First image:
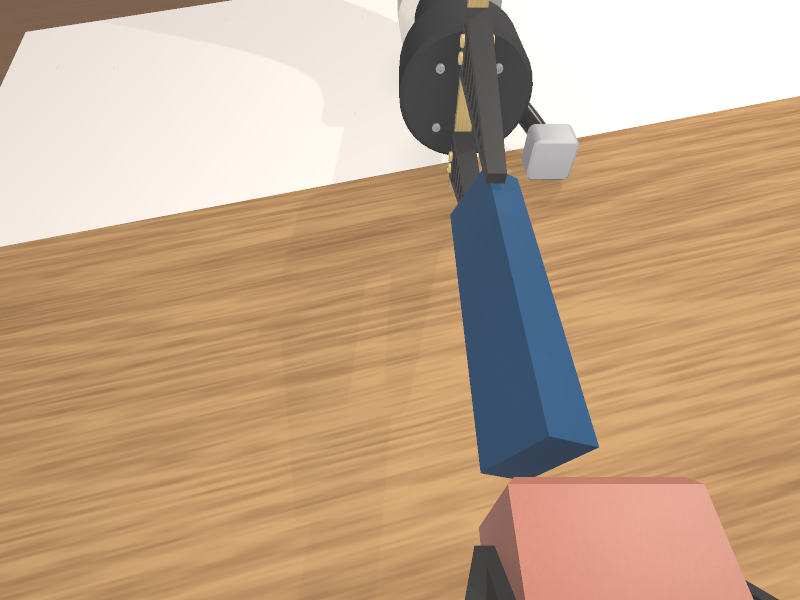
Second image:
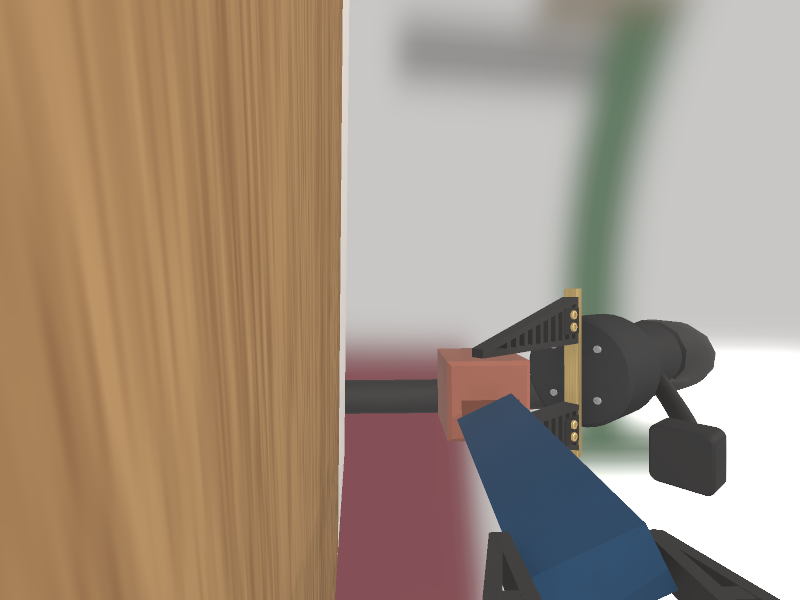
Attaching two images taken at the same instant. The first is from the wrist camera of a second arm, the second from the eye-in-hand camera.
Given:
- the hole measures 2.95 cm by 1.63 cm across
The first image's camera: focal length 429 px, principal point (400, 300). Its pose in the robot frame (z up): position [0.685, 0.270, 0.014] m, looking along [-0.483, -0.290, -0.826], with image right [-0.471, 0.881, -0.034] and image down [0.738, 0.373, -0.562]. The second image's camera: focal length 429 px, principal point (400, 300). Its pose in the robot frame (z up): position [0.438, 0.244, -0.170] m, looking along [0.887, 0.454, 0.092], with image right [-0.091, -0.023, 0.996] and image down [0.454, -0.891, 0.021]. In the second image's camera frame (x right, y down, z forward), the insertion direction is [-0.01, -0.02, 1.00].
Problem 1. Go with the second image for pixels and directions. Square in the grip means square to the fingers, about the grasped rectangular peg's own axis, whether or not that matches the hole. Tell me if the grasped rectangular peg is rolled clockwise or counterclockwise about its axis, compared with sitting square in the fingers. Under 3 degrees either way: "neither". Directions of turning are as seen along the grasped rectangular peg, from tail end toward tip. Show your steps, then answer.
Across its tip, its midline runs from (464, 434) to (518, 407)
Square in the fingers, that would run from (461, 421) to (521, 420)
So it's rolled about 26° counterclockwise
Answer: Counterclockwise

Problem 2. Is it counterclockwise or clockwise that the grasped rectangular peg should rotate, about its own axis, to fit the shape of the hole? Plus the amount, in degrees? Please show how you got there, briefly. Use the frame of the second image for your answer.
Across its tip, its midline runs from (464, 434) to (518, 407)
Matched to the hole, that would run from (461, 421) to (521, 420)
So it's rolled about 26° counterclockwise
Answer: 26 degrees clockwise

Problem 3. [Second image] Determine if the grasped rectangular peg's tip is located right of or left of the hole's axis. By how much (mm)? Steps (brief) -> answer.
Tip at (491, 421), hole at (490, 416)
Gap along the axis ≈ 10.1 mm
Pushed straight in, it lands at (486, 415)
Its miss has a component of 4.0 px left
Scale that way ≈ 1.97 px/mm
Offset = 4.0 / 1.97 = 2.0 mm
Answer: 2.0 mm left

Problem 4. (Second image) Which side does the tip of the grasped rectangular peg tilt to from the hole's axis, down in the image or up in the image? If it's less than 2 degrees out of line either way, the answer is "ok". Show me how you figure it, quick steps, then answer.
Tip at (491, 421)
50 mm back along its center line: (518, 462)
If it were straight, that would be at (521, 462)
The difference has a component of 0.0 px up in the image
At about 2.7 px/mm, that's 0.0 / 2.7 = 0.0 mm
Its tail end leans asin(0.0 / 50) = 0° that way
Answer: ok
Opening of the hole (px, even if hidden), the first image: (544, 499)
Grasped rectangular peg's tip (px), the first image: (536, 461)
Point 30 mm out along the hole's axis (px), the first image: (522, 390)
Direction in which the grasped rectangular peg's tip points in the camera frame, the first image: [0.00, 0.76, -0.65]
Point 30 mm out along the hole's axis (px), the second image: (506, 436)
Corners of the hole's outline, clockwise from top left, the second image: (461, 400), (519, 399), (519, 431), (461, 432)
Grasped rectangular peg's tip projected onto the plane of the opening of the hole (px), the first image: (544, 501)

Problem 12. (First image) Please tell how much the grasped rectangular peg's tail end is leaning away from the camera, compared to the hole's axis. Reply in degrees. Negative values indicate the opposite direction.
1
